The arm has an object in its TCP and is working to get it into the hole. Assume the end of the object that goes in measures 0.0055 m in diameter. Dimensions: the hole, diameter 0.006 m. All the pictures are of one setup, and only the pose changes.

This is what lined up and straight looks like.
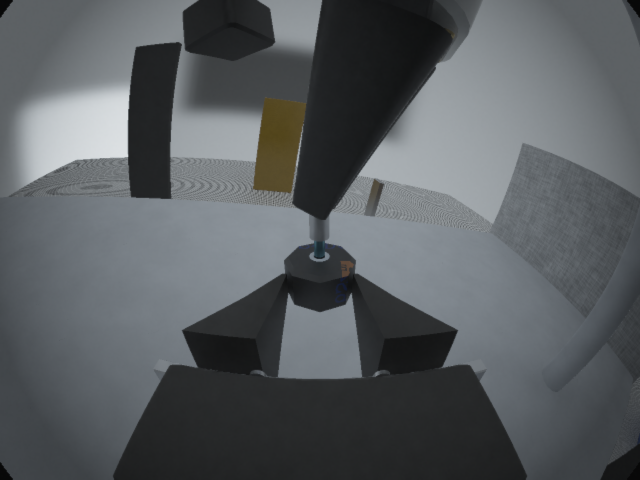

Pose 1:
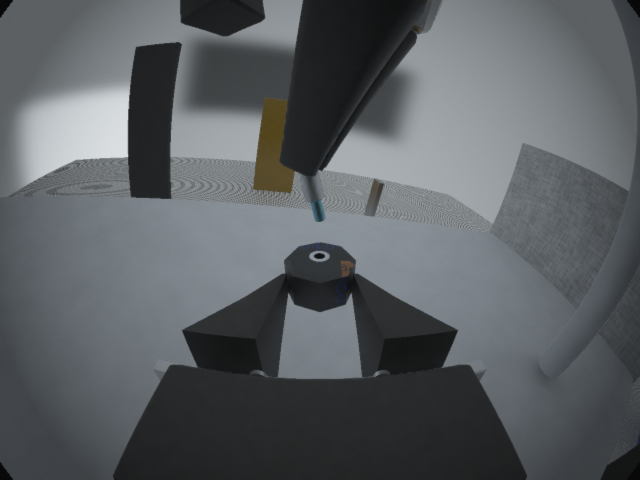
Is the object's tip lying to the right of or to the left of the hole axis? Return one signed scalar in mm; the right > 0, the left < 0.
0.6
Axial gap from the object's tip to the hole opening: 18.9 mm

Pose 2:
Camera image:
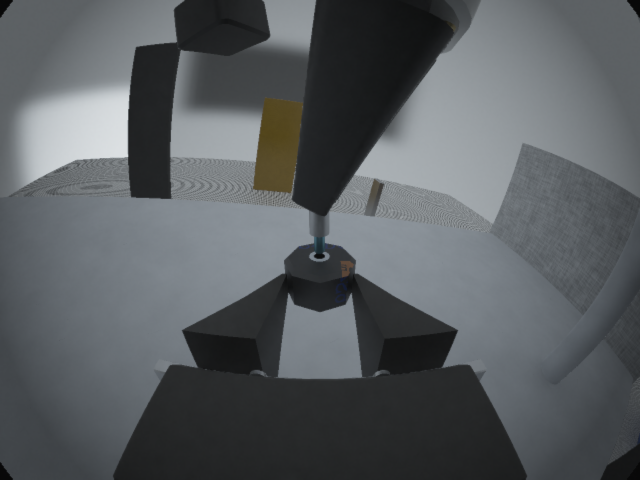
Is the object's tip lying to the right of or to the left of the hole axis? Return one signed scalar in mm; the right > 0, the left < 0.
0.0
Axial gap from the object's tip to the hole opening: 2.4 mm

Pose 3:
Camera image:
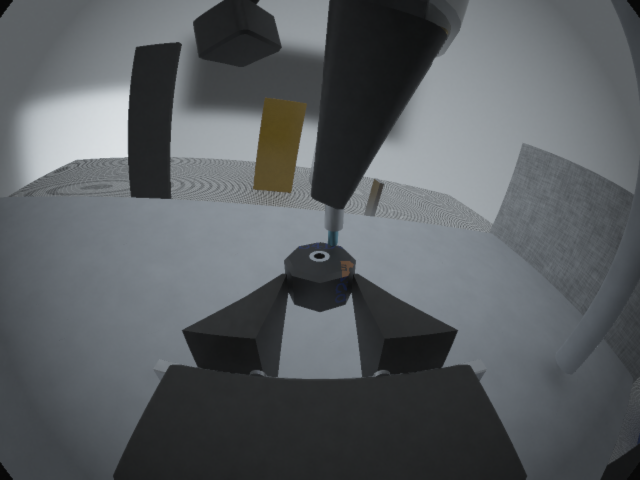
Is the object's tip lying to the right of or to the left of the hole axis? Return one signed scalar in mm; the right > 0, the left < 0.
6.9
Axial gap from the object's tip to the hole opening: 1.6 mm

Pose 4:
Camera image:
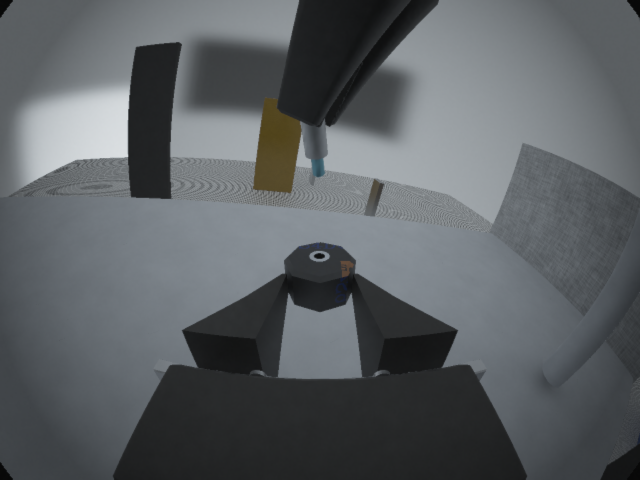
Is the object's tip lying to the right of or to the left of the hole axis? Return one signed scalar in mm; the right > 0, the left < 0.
-0.1
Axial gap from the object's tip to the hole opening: 41.5 mm

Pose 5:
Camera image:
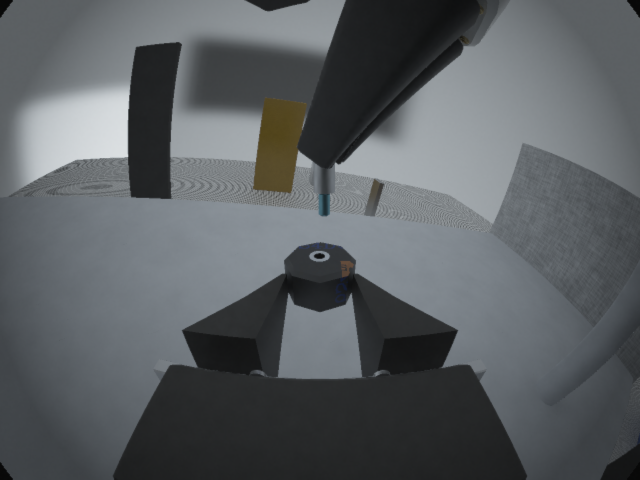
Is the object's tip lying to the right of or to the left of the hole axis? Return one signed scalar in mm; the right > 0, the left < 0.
2.3
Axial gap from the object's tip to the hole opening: 22.7 mm
